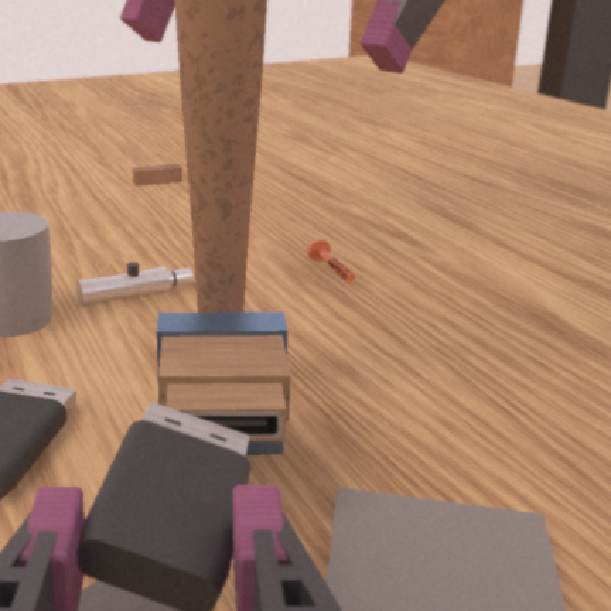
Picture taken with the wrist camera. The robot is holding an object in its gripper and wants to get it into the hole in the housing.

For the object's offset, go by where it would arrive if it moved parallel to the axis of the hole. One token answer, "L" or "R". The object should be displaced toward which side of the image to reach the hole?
R

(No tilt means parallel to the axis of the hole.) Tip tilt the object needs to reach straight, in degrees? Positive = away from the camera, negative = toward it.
-2°

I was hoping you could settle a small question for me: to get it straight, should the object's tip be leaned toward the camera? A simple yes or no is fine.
Yes

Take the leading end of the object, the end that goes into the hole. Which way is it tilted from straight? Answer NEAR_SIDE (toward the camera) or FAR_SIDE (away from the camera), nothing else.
FAR_SIDE

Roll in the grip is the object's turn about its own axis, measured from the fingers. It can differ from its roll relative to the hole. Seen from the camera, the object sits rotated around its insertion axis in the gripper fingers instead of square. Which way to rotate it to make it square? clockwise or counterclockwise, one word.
counterclockwise

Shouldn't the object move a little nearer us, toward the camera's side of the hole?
No

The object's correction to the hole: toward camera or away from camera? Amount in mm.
Away from camera, 4.1 mm.

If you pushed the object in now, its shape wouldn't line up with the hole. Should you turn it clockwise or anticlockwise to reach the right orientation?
Turn it anticlockwise.

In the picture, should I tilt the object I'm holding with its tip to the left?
Yes

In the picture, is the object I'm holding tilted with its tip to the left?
No

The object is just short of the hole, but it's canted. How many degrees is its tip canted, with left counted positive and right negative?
-10°
